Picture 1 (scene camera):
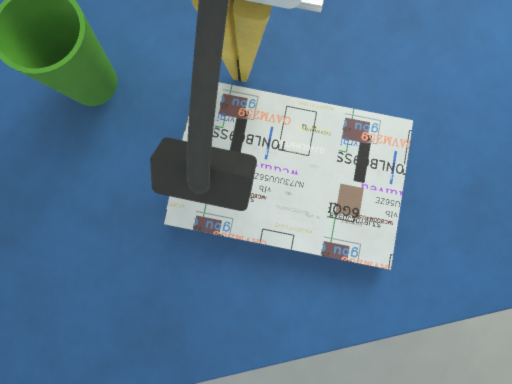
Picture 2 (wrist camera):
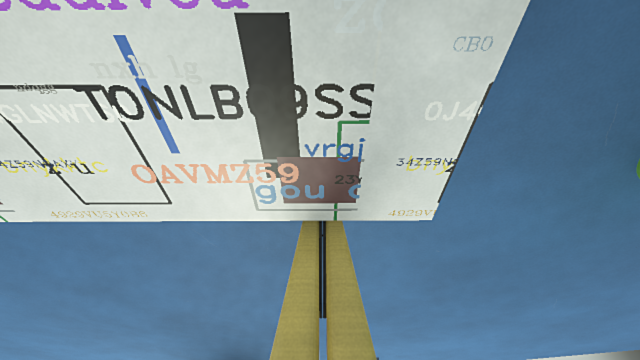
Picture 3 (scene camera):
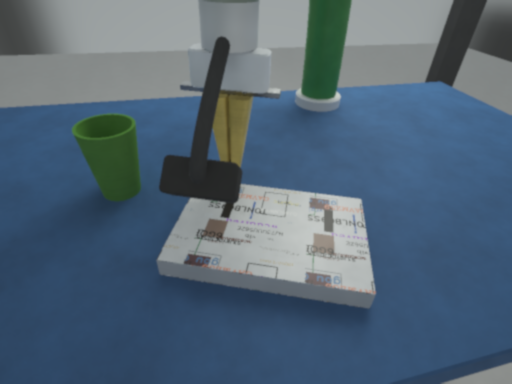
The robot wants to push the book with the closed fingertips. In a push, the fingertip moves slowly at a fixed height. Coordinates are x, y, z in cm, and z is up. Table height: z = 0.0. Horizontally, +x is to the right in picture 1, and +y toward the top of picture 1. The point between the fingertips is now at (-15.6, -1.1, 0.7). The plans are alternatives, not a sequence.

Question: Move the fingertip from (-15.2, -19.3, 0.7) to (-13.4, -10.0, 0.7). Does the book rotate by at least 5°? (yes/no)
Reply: yes

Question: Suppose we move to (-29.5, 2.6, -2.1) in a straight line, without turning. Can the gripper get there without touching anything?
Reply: No

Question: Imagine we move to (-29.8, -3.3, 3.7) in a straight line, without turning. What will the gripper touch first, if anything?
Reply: The book

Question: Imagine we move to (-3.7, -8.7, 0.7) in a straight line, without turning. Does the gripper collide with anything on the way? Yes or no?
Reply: Yes

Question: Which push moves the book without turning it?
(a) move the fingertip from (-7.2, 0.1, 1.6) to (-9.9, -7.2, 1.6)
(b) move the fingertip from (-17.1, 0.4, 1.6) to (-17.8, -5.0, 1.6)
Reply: (a)

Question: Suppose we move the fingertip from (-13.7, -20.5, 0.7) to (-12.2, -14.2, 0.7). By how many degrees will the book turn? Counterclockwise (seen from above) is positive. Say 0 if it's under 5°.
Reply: 0

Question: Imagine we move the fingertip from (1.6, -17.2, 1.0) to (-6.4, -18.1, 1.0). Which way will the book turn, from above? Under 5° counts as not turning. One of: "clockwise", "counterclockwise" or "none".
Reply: clockwise

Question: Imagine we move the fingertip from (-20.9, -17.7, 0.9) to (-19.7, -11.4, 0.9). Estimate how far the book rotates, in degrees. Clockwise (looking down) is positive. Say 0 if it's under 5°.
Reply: 18

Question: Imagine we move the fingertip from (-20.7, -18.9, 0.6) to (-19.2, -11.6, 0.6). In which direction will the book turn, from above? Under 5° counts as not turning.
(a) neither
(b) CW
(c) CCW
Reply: b

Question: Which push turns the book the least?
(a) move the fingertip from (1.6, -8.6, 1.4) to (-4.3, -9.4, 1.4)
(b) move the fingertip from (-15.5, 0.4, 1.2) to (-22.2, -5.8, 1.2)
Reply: (a)

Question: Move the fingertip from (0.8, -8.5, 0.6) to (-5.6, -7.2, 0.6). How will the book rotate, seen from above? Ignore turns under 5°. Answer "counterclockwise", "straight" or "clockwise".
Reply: counterclockwise

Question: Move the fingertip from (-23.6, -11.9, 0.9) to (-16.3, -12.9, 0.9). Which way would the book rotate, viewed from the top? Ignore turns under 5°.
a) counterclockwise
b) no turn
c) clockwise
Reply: a

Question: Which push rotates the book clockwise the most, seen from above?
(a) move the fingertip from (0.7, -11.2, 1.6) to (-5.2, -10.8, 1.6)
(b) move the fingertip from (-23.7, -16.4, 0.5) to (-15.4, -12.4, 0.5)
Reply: (b)
